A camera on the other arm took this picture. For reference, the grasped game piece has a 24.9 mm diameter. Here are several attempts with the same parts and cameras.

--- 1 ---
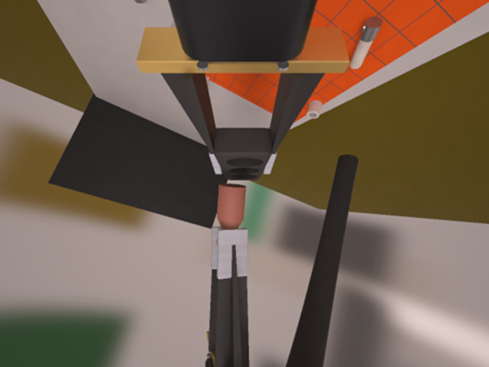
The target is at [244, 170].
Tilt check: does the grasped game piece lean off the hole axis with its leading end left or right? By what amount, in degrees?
Right, 4°

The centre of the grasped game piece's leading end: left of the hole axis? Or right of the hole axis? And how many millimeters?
Left, 10.9 mm

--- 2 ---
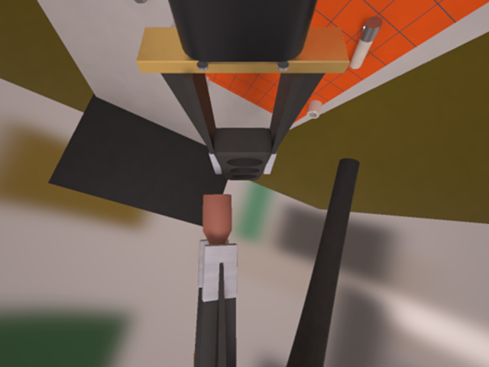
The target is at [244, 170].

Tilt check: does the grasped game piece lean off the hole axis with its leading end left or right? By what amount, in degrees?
Left, 1°

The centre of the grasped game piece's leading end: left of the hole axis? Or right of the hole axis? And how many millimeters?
Left, 24.5 mm

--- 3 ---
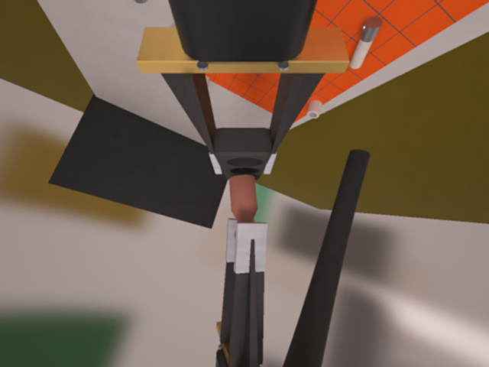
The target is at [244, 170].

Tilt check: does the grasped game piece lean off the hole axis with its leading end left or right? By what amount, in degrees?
Left, 5°

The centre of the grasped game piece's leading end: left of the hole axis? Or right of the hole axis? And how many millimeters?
Left, 2.7 mm
